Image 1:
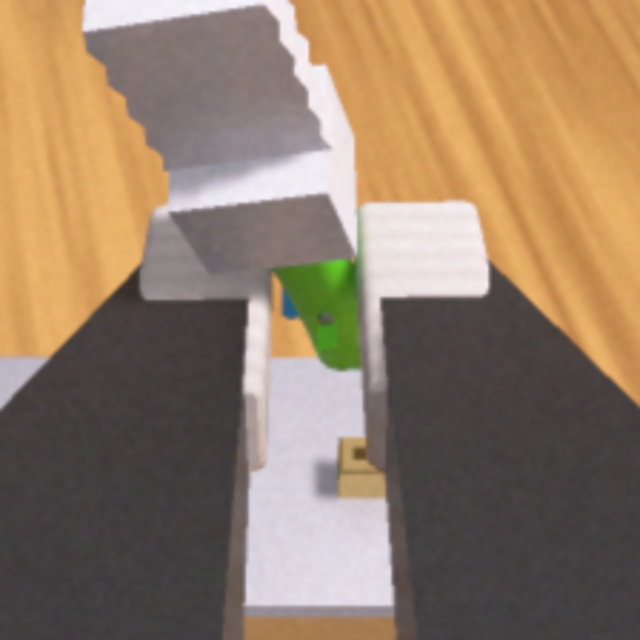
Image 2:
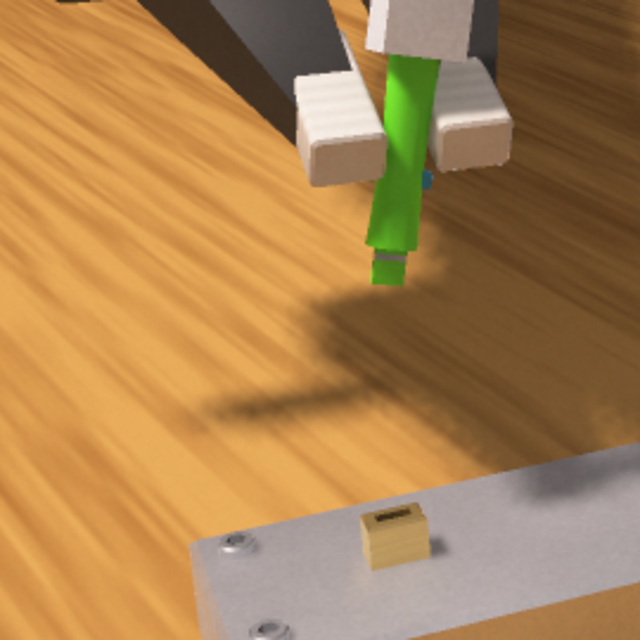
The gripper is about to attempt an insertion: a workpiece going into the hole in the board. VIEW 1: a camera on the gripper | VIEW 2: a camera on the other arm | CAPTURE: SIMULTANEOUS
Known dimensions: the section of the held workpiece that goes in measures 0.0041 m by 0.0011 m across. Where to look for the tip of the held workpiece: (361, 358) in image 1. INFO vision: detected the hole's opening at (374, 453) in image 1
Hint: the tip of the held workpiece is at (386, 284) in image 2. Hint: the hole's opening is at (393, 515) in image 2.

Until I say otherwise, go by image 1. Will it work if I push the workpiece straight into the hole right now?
No. Swing the workpiece's top 13° right and 13° away from the camera, pivoting on its bottom. Shift the workpiece 2.3 mm right and 7.3 mm away from the camera. Then push it straight in.

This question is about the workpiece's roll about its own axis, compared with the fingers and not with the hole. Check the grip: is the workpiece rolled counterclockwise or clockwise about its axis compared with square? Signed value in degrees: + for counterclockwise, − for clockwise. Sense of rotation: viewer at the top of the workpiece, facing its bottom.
0
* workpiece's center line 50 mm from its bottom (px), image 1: (196, 39)
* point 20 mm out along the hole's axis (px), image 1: (387, 349)
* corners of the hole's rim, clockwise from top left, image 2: (373, 516), (409, 508), (412, 514), (377, 522)
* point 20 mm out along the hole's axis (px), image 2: (380, 372)
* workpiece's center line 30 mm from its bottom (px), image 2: (415, 49)
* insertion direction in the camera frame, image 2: [0.05, 0.95, 0.31]
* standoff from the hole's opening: 28.6 mm
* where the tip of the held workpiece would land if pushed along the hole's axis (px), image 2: (403, 484)
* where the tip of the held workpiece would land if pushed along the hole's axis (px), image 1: (347, 511)
